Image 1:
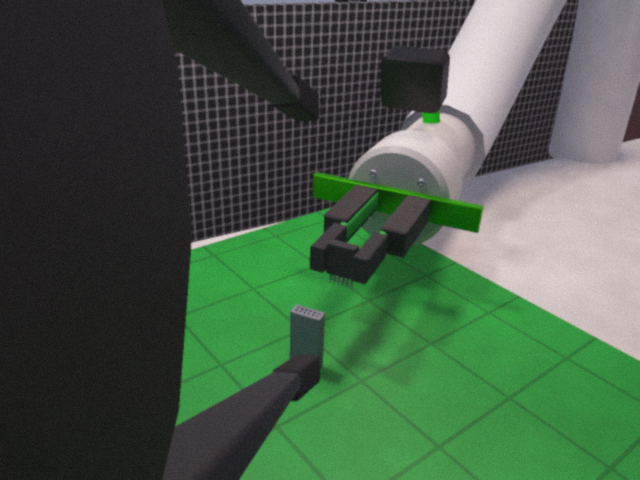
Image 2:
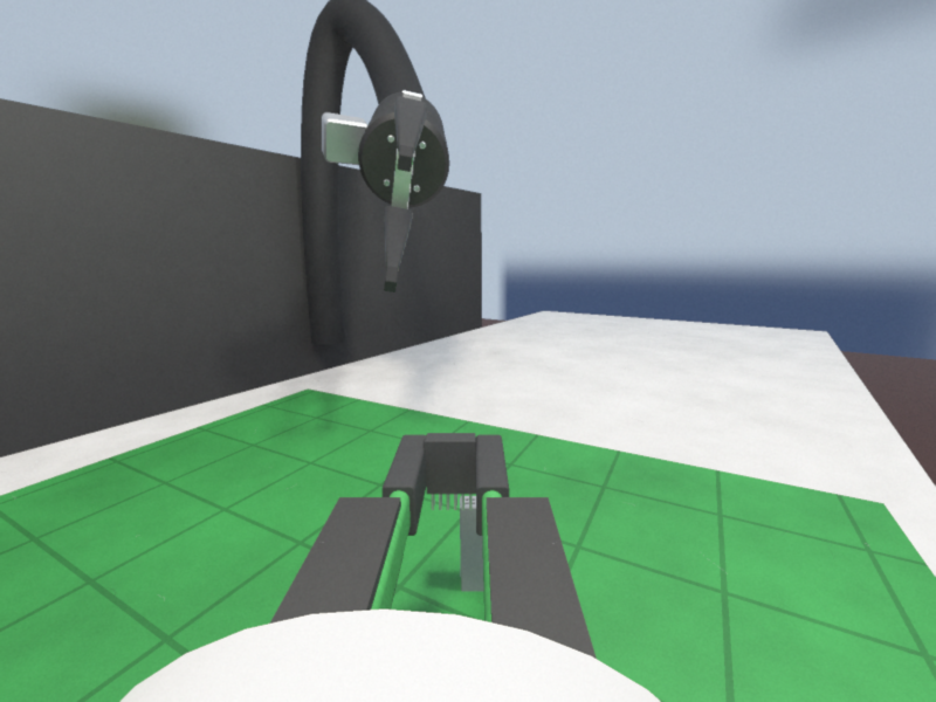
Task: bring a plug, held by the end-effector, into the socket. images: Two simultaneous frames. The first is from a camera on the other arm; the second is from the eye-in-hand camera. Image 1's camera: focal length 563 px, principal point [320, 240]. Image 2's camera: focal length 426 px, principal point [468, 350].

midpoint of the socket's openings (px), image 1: [307, 311]
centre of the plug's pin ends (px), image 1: [340, 284]
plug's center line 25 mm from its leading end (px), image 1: [343, 245]
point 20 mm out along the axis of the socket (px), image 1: [308, 281]
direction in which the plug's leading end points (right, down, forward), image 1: [-0.03, 0.88, 0.47]
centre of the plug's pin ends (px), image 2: [451, 507]
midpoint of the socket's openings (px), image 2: [483, 501]
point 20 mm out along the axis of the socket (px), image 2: [483, 453]
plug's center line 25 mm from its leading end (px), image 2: [450, 438]
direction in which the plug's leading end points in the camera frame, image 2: [0.01, 0.97, 0.23]
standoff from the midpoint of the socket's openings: 10.2 mm
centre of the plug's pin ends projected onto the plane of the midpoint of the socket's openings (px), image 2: [452, 533]
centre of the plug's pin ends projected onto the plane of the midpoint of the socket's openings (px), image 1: [339, 299]

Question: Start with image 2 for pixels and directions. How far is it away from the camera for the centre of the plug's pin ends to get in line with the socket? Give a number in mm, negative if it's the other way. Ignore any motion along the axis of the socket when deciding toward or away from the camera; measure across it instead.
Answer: 19.5

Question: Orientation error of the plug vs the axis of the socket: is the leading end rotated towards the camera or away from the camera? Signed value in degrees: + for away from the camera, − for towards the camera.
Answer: 0.1

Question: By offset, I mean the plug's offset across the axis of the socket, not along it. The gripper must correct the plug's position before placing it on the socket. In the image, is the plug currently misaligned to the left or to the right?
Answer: To the left

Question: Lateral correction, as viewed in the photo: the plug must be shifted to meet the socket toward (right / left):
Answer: Right

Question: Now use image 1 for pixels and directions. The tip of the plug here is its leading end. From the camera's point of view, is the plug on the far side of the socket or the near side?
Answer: The far side

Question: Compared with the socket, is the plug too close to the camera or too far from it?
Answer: Too far
